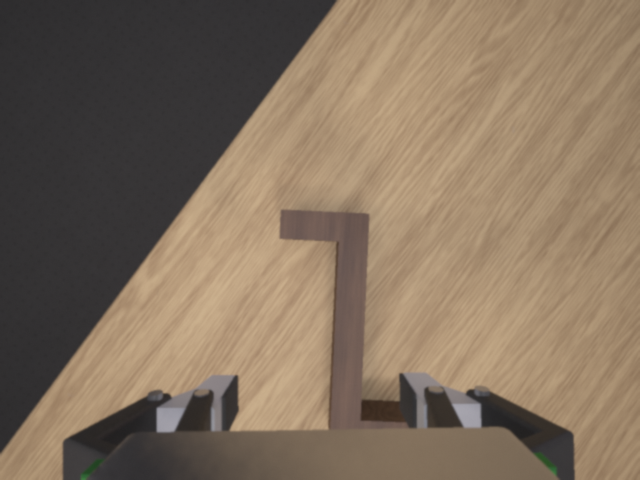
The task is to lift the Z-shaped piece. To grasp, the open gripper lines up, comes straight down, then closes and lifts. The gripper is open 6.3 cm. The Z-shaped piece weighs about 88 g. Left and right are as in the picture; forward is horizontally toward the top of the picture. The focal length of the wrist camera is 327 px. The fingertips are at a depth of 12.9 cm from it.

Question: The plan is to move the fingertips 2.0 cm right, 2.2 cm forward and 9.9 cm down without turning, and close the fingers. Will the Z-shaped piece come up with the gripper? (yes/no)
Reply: yes
